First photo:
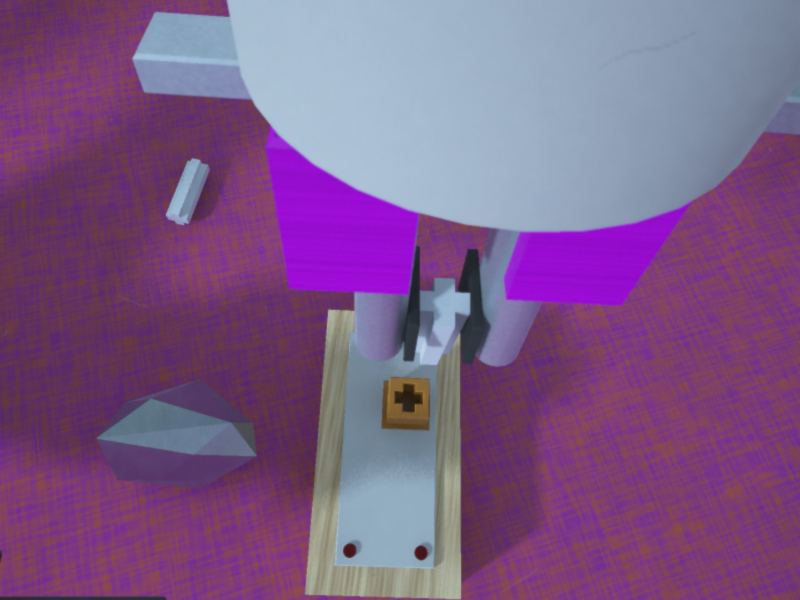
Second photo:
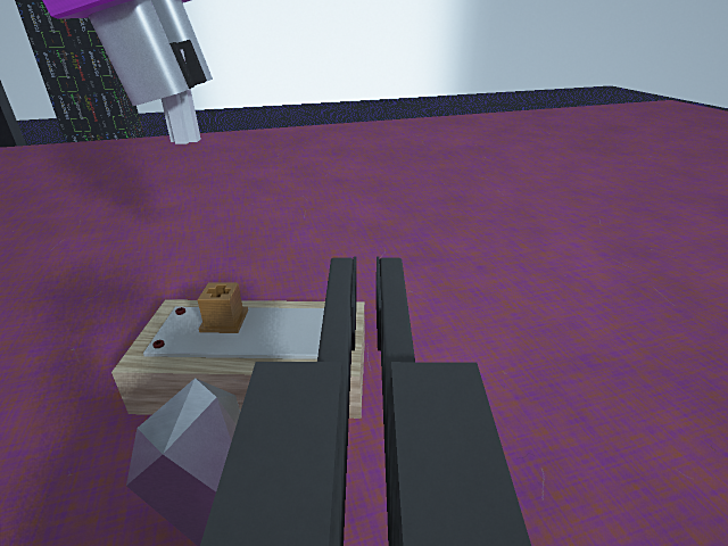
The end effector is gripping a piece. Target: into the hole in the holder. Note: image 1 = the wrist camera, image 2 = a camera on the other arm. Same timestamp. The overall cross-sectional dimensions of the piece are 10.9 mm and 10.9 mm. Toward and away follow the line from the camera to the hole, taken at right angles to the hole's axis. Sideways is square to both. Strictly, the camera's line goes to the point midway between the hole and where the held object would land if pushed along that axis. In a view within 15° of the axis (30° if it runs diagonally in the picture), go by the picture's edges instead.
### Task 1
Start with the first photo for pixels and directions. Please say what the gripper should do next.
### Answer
It's lined up and straight, so slide it straight in.
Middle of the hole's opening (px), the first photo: x=409, y=397
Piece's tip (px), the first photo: x=428, y=345
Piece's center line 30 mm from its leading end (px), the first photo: x=442, y=307
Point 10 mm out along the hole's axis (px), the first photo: x=411, y=392
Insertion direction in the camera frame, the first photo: [-0.06, 0.35, 0.94]
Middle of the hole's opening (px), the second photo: x=218, y=290
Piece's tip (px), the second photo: x=186, y=140
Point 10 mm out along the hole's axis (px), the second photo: x=214, y=273
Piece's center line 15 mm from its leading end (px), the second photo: x=177, y=102
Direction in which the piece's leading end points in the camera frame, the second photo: [0.00, 0.85, 0.52]
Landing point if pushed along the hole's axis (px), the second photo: x=218, y=290
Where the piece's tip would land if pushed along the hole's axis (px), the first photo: x=408, y=397
